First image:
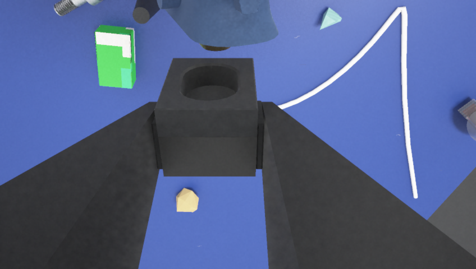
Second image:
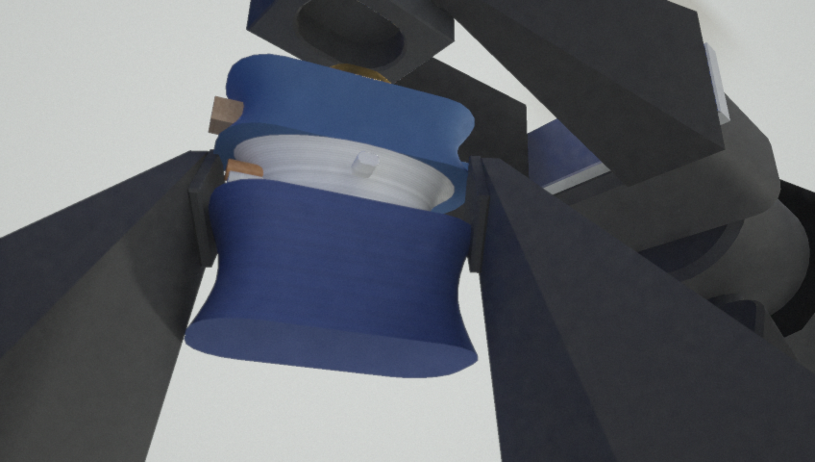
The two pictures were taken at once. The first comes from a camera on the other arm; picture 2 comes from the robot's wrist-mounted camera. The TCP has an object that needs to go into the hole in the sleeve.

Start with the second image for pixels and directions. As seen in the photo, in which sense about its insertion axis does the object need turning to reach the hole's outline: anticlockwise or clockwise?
clockwise

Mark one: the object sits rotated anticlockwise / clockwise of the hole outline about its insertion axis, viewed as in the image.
anticlockwise

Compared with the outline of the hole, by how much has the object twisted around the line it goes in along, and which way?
Anticlockwise, 22°.

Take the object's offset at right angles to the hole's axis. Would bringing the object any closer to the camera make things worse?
Yes

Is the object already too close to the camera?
Yes

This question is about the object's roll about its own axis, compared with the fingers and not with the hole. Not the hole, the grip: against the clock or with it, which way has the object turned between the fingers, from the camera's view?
with

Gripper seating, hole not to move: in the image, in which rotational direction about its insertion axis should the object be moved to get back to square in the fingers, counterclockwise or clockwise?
Counterclockwise

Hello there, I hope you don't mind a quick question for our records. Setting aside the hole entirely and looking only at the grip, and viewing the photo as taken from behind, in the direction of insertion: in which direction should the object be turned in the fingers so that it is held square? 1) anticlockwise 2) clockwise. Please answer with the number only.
1

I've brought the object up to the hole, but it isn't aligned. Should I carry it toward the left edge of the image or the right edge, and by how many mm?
The left edge, 1.6 mm
